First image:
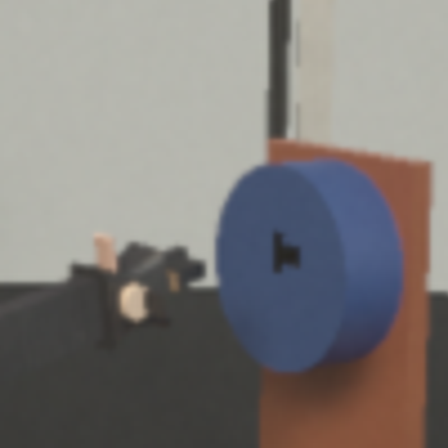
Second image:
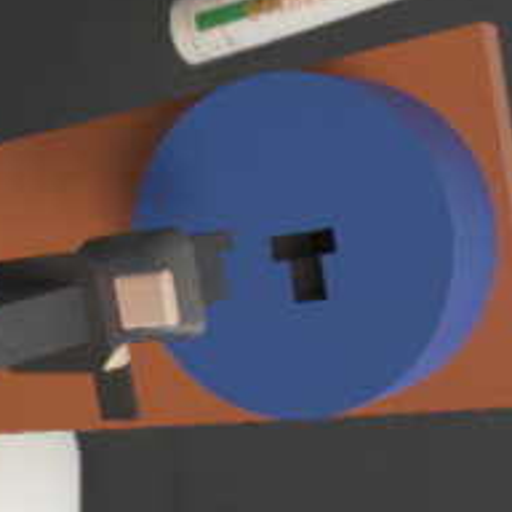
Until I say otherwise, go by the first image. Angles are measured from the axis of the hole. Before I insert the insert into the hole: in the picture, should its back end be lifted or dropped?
Lifted
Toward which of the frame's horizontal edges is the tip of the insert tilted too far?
Toward the top edge
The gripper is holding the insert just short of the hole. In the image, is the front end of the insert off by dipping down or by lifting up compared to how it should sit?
up
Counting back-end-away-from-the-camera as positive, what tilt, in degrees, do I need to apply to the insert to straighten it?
2.7 degrees
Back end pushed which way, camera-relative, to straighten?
Away from the camera.
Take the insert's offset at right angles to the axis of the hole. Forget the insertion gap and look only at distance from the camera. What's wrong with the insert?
Too far from the camera.
